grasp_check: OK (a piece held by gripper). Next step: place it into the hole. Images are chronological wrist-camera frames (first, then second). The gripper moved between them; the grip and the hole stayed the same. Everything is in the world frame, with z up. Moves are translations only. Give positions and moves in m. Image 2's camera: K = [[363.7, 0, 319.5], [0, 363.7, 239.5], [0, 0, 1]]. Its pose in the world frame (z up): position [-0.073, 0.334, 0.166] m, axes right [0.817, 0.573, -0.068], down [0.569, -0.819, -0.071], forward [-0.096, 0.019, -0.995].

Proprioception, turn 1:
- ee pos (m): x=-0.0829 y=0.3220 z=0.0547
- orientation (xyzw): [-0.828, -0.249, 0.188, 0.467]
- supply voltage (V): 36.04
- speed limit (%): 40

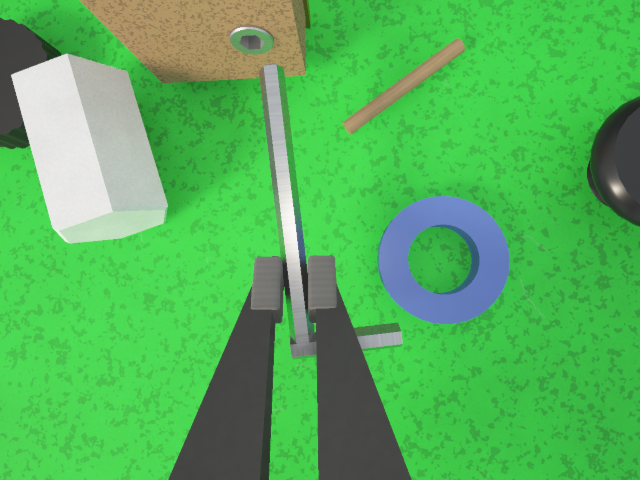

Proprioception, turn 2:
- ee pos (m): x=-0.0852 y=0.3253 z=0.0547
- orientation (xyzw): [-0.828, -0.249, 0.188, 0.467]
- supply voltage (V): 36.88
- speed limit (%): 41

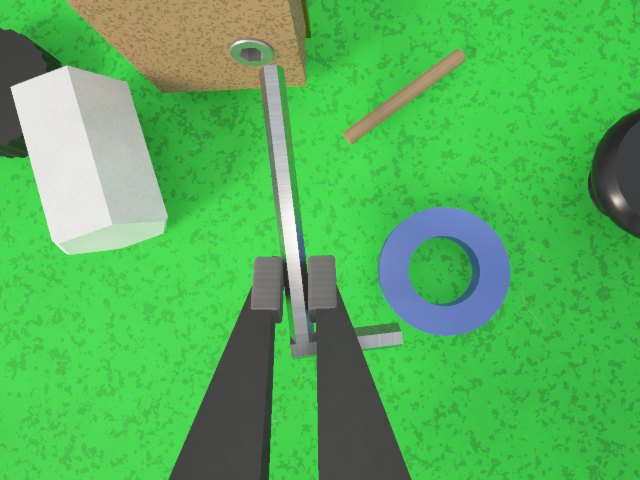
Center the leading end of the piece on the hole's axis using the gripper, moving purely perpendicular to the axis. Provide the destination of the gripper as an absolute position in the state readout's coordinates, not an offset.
x=-0.0906 y=0.3214 z=0.0516
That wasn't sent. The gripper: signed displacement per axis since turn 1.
x=-0.0023 y=0.0033 z=0.0000
